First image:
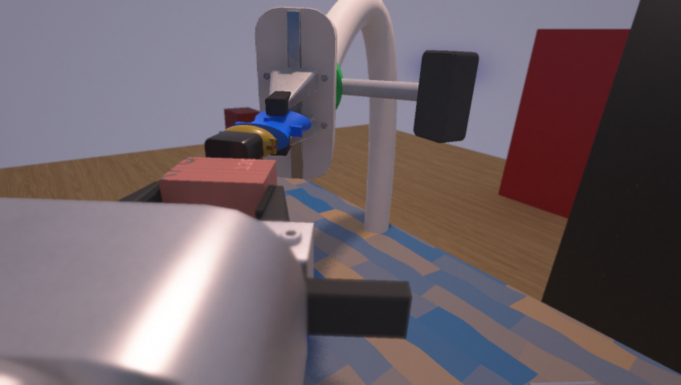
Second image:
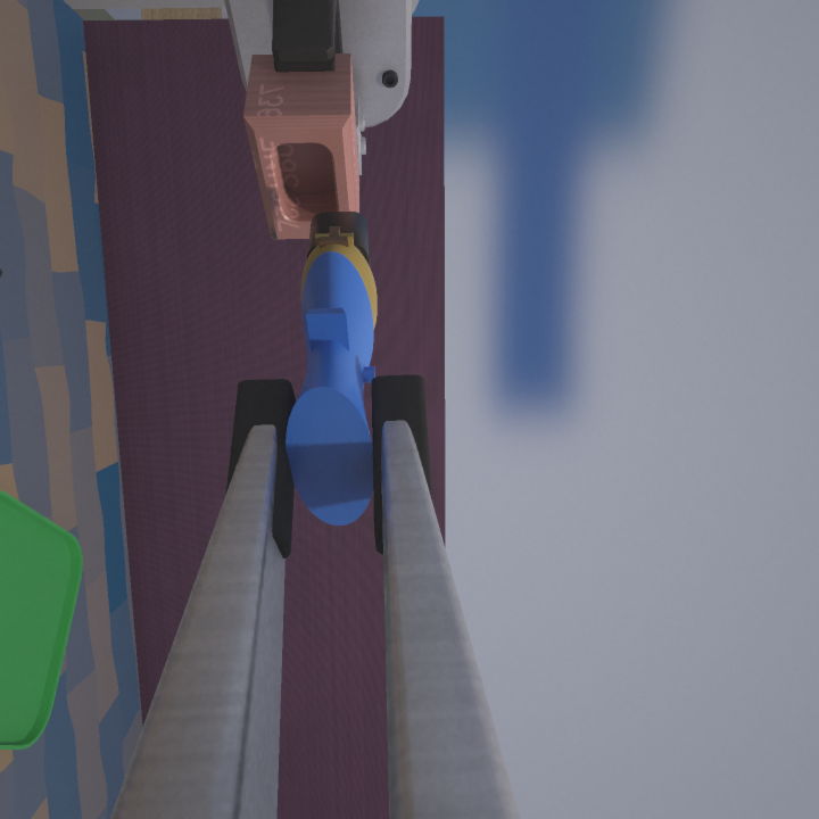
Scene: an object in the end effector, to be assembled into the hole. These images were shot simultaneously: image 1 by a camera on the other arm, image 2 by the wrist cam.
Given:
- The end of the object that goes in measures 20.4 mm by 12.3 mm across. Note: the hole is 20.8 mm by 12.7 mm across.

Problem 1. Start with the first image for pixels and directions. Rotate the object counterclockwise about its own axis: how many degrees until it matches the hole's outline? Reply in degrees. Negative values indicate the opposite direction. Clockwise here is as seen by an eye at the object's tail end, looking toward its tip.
0
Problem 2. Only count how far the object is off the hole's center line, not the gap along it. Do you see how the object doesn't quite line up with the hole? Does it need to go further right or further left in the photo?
It needs to go further right.
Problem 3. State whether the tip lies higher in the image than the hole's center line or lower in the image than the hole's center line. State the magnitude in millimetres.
higher, 7.8 mm
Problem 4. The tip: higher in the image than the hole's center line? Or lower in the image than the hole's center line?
higher
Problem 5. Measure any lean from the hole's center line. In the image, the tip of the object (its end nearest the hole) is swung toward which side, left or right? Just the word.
left
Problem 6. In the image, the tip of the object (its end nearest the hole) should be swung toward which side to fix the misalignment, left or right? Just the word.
right
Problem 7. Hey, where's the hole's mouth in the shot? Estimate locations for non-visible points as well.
(237, 184)
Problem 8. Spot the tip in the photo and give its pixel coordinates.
(226, 154)
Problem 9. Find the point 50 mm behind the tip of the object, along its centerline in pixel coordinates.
(274, 126)
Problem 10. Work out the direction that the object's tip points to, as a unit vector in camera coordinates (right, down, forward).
[-0.23, 0.41, -0.88]
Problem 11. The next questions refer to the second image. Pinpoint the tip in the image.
(342, 251)
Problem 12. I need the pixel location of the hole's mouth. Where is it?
(306, 185)
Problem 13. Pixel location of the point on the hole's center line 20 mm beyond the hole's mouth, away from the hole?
(302, 249)
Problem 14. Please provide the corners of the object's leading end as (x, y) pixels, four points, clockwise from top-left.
(311, 212), (366, 210), (370, 287), (320, 288)
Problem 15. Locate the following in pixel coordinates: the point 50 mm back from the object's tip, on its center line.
(334, 410)
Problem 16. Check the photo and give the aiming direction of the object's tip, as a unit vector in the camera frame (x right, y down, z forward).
[-0.05, -0.73, 0.68]
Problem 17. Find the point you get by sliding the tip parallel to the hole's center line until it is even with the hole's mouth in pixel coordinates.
(342, 212)
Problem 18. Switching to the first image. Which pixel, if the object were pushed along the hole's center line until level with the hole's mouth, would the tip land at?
(215, 165)
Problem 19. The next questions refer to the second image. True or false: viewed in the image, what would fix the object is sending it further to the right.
False
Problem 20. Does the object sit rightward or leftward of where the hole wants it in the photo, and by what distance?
Rightward, 8.5 mm
